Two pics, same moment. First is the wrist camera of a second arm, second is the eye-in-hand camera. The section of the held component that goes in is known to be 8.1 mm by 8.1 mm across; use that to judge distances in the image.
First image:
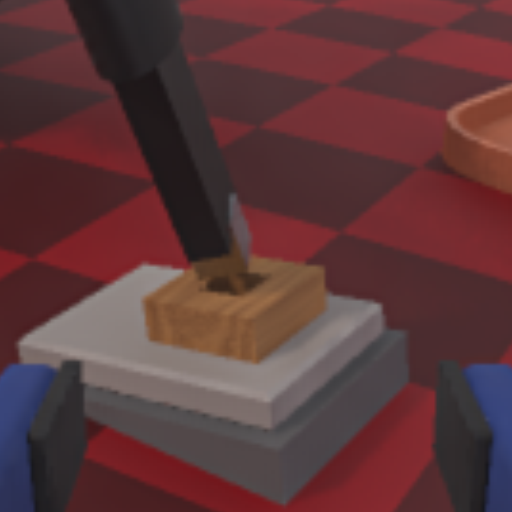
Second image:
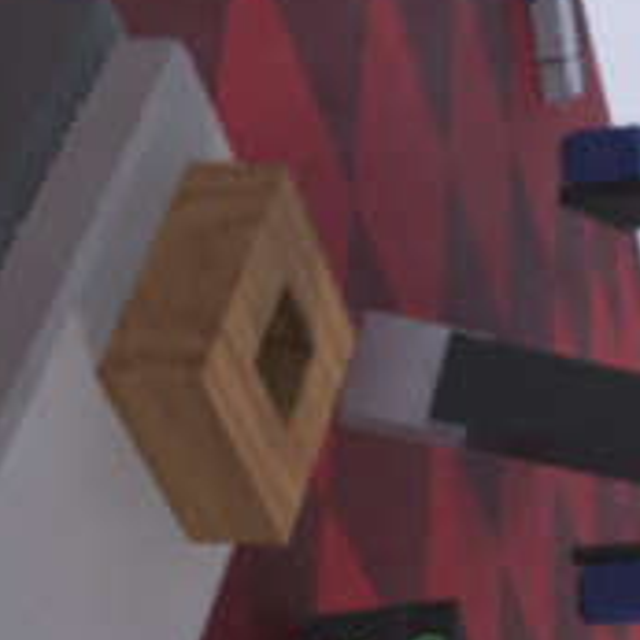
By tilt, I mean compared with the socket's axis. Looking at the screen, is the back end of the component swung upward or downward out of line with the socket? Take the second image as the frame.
downward
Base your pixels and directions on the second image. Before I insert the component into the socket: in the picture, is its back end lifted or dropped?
Dropped
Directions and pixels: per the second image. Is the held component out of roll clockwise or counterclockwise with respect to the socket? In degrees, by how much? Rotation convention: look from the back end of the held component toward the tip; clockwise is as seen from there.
counterclockwise, 26.4 degrees
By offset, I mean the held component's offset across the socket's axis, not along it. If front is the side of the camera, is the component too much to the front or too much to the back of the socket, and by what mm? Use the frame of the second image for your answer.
Too much to the back, 1.4 mm.
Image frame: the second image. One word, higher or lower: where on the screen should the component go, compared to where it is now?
higher
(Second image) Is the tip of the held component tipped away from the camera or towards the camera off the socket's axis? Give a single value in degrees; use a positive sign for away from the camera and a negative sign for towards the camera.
-16.5
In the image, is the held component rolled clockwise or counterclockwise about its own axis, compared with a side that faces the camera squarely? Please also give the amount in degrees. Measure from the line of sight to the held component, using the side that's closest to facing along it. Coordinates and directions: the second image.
clockwise, 9.6 degrees
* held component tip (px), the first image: (225, 260)
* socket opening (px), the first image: (233, 282)
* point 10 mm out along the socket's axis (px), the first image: (227, 224)
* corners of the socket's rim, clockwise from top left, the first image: (197, 288), (227, 269), (270, 276), (241, 296)
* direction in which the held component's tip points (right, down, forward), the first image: [0.27, 0.65, 0.71]
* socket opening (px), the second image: (286, 355)
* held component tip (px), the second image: (351, 367)
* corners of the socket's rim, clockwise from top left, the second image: (286, 278), (316, 347), (286, 431), (254, 363)
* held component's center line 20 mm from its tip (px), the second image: (604, 423)
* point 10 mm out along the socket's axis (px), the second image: (414, 357)
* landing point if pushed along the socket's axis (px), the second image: (293, 366)
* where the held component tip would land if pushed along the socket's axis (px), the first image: (229, 286)
